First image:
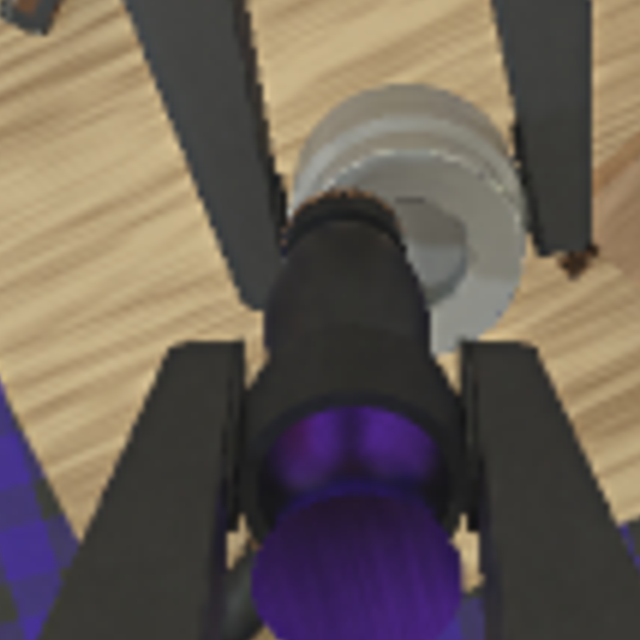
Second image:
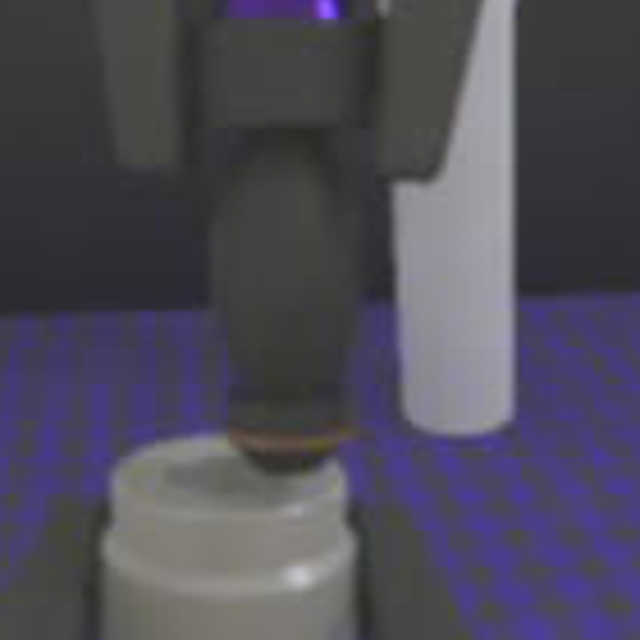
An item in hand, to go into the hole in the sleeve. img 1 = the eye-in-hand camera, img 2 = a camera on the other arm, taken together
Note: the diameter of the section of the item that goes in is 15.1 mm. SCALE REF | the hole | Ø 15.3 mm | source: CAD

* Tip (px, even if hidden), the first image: [342, 228]
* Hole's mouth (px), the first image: [409, 257]
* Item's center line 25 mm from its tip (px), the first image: [347, 334]
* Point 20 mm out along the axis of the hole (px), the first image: [414, 327]
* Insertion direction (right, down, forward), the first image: [0.02, -0.26, 0.96]
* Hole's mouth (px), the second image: [228, 471]
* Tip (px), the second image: [288, 467]
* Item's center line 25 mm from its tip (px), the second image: [286, 261]
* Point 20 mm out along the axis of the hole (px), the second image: [228, 318]
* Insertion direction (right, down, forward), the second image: [0.00, 0.98, 0.18]
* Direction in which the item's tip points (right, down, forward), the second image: [0.02, 1.00, 0.09]
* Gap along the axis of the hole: 3 mm
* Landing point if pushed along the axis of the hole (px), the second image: [288, 491]
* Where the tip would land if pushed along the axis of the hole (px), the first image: [343, 219]
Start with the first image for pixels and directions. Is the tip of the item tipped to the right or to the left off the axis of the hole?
Left
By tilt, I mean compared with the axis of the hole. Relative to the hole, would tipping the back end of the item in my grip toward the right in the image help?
No
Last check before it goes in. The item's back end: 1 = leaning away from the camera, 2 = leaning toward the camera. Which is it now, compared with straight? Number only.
1
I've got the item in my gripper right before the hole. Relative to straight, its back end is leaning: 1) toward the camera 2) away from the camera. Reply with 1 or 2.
2
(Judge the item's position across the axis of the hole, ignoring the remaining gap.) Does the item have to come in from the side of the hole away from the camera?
No
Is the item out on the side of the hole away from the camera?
No
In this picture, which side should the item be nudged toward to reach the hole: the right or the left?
It should be nudged toward the right.
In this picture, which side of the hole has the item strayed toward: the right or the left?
It has strayed toward the left.
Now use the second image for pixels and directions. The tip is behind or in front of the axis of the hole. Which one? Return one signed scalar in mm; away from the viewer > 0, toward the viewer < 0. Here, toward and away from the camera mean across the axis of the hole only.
-7
